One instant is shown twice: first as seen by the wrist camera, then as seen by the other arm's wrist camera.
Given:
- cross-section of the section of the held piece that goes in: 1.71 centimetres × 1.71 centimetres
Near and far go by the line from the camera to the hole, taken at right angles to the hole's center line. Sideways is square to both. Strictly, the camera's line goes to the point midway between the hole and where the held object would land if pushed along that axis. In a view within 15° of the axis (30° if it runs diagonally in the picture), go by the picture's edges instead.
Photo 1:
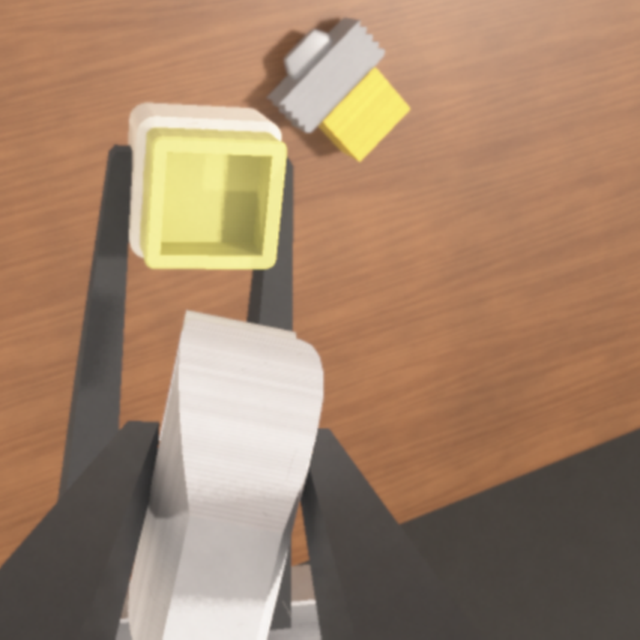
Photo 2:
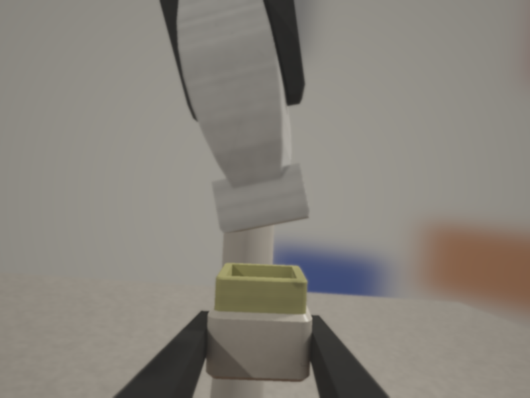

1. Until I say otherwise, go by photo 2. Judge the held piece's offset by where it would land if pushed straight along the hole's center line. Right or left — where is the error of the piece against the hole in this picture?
Right

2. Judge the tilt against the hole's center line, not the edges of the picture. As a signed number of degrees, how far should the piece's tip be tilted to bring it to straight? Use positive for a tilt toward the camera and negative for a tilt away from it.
-5°

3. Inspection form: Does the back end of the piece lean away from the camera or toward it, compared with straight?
The back end leans 5° away from the camera.

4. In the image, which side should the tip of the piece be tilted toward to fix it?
Left

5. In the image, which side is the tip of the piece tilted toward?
Right

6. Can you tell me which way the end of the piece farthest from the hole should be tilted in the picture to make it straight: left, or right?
Right

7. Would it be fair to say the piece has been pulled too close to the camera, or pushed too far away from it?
pulled

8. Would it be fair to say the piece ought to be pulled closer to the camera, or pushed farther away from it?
pushed
